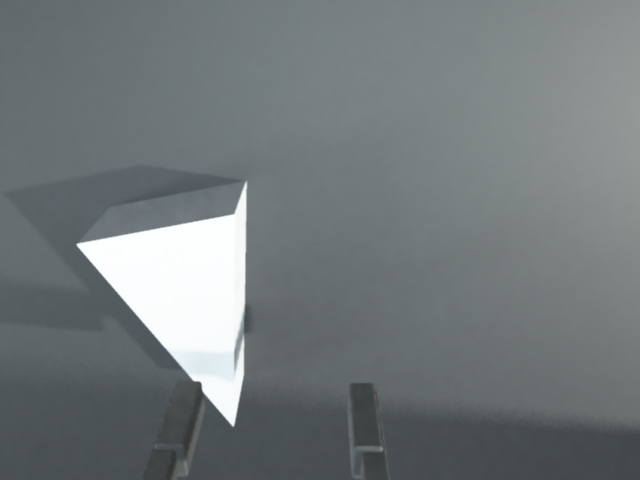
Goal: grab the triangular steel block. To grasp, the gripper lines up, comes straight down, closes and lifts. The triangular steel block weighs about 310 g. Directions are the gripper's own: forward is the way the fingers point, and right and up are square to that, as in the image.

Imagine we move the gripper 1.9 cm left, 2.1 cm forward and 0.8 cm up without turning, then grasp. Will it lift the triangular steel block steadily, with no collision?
Yes

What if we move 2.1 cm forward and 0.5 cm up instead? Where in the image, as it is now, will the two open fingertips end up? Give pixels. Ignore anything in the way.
(215, 336) and (345, 338)

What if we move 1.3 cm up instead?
(199, 361) and (350, 363)

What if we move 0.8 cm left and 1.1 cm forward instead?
(186, 367) and (322, 369)
